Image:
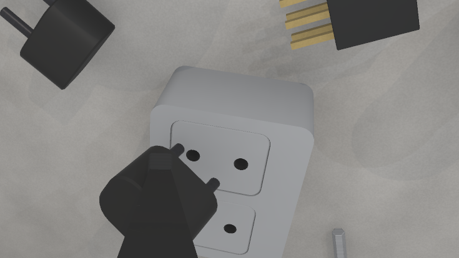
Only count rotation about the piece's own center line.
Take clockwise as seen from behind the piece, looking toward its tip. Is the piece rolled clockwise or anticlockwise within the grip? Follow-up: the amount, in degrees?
29° clockwise

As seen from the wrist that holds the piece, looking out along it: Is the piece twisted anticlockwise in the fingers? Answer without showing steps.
No

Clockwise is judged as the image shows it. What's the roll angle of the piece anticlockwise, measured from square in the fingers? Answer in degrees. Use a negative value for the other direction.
-29
